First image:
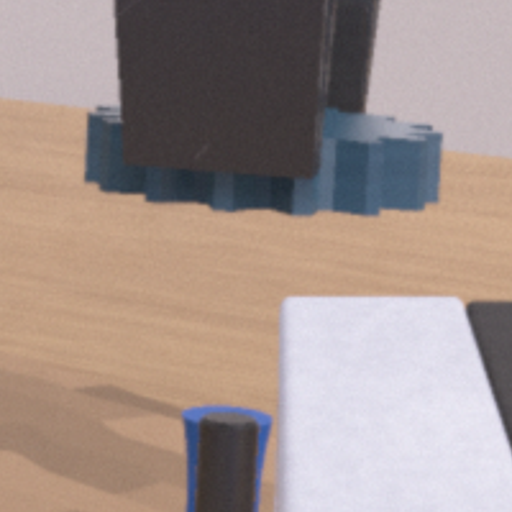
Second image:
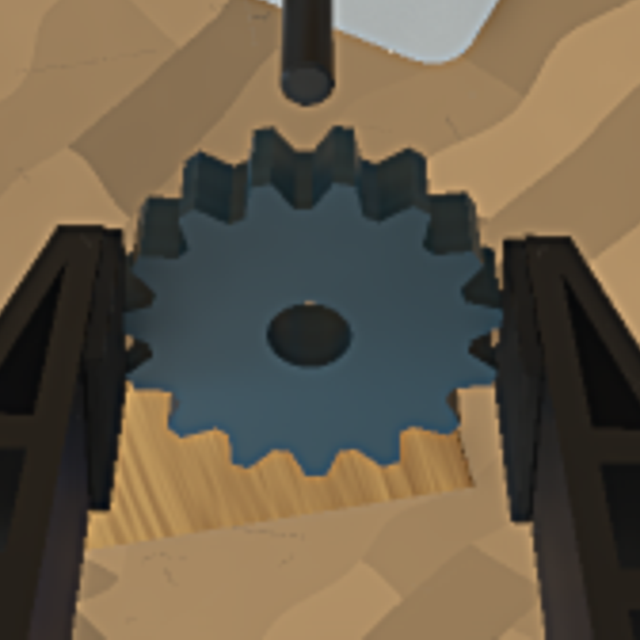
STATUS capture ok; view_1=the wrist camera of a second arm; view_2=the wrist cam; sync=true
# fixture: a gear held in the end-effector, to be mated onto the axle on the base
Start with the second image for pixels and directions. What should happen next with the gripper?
Shift the gear 1.8 mm closer to the camera. Then push it straight on.
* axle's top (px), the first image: [229, 417]
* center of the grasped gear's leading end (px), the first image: [260, 189]
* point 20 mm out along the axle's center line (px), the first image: [240, 223]
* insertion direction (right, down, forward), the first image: [-0.05, 1.00, 0.05]
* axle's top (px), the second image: [307, 87]
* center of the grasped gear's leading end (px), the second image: [309, 273]
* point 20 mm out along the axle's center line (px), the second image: [305, 228]
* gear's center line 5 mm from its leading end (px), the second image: [309, 316]
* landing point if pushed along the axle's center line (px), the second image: [311, 100]
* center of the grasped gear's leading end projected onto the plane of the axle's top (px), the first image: [247, 418]
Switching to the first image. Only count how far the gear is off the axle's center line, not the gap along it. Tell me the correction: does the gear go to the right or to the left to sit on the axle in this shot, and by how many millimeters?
To the left, 1.9 millimeters
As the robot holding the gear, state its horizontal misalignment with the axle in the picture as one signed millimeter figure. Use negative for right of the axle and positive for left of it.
-1.9 mm
